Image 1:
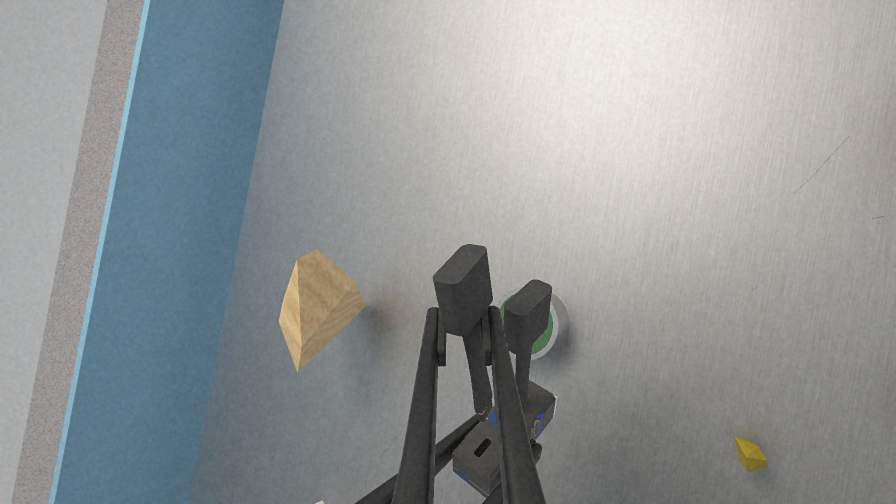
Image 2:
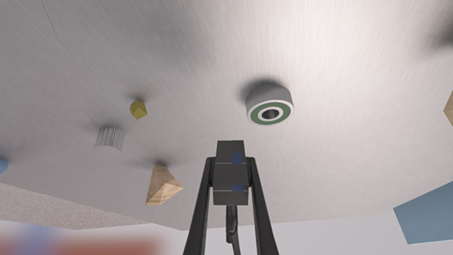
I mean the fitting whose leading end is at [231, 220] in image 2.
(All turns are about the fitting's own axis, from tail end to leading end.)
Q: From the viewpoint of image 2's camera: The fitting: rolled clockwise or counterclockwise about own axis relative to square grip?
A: counterclockwise

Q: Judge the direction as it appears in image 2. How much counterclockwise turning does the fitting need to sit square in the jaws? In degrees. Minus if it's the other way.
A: -29

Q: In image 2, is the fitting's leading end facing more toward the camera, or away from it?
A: toward
